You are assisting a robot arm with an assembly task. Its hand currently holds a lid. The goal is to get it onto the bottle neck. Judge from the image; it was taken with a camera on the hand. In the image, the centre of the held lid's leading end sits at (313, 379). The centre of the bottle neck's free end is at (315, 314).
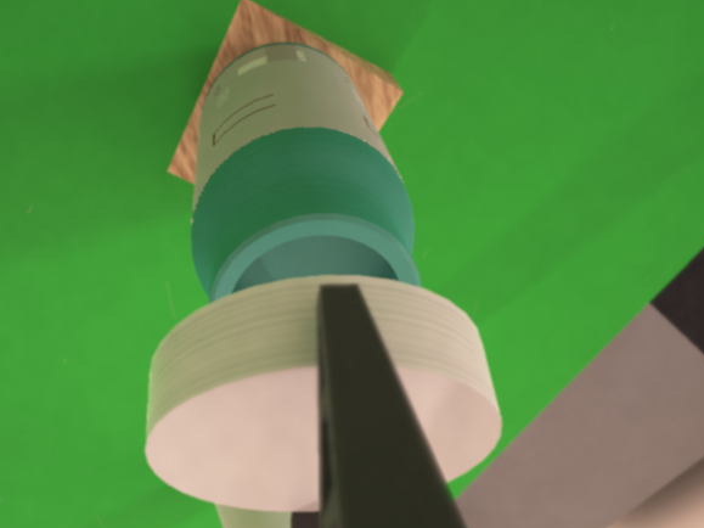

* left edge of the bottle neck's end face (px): (215, 333)
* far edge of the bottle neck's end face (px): (327, 388)
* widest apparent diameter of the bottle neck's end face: 207 px
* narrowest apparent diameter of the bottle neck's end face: 167 px
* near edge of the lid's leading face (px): (288, 277)
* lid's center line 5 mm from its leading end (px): (315, 405)
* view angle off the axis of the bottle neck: 36.0°
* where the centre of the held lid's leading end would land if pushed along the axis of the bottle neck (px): (292, 253)
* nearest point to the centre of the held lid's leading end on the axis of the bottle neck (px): (339, 444)
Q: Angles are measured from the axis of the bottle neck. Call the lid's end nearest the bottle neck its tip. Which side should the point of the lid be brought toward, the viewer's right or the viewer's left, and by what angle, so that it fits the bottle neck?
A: The viewer's left, 3.8°
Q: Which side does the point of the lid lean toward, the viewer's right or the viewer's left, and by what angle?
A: The viewer's right, 3.8°
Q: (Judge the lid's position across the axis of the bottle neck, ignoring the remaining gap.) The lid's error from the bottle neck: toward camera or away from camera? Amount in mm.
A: Toward camera, 17.6 mm.
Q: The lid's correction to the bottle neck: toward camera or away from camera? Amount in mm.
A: Away from camera, 17.6 mm.
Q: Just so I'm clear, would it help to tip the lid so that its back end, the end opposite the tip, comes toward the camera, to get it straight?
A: Yes
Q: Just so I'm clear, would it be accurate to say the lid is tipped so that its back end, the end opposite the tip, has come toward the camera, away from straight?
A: No
